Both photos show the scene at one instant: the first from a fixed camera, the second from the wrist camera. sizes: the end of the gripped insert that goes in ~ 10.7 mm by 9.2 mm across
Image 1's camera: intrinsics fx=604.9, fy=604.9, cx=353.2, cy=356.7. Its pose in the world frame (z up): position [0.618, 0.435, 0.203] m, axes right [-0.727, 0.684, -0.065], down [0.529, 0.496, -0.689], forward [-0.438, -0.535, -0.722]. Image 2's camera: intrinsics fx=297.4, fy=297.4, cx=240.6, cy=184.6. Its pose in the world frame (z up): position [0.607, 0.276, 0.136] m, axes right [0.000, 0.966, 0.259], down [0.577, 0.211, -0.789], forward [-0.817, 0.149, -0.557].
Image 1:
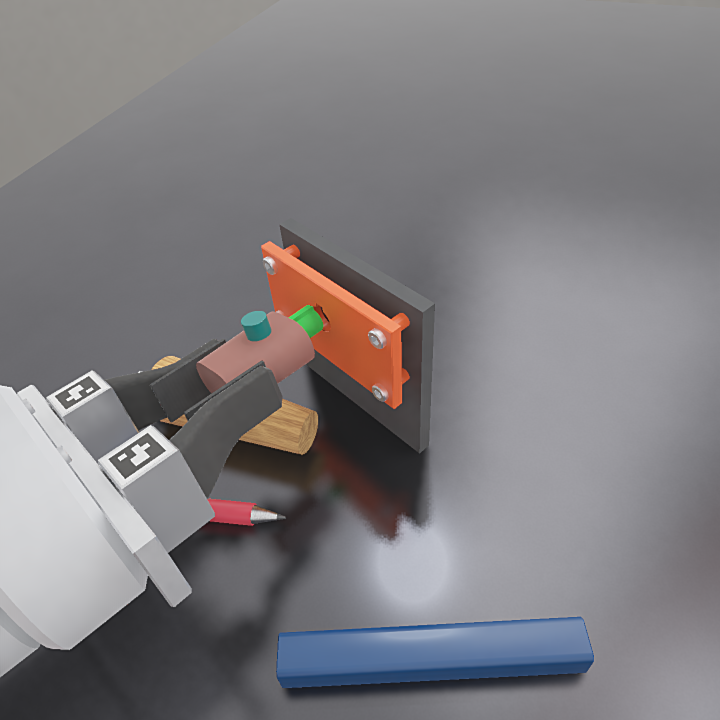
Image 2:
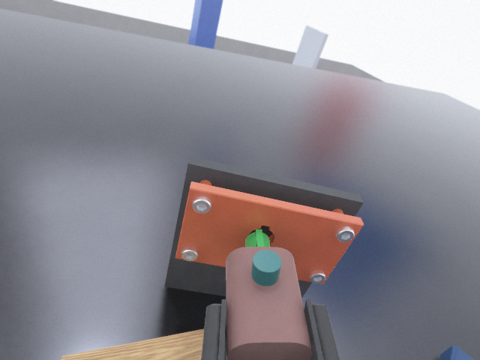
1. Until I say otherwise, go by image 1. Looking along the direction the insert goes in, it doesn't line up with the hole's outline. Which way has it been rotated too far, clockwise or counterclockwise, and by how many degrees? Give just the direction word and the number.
counterclockwise 12

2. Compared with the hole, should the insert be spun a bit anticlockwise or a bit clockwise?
clockwise

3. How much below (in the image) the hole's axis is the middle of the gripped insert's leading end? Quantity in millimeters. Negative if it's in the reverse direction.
-1.3

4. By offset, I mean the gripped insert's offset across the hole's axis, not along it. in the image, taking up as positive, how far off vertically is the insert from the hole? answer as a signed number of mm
+1.3 mm

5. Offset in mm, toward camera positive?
-1.1 mm

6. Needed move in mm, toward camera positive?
1.1 mm

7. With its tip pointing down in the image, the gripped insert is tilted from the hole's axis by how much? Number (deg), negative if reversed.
-1
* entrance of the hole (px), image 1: [320, 319]
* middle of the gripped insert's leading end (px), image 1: [314, 319]
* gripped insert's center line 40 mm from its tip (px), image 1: [225, 381]
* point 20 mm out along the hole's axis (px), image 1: [277, 348]
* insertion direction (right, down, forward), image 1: [0.73, -0.53, 0.44]
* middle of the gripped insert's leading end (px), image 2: [257, 240]
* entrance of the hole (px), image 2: [261, 238]
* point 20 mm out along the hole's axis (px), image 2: [264, 281]
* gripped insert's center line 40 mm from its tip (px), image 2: [268, 345]
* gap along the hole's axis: 1.4 mm
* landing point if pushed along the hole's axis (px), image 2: [257, 237]
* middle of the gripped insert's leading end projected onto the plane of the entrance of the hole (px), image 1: [317, 317]
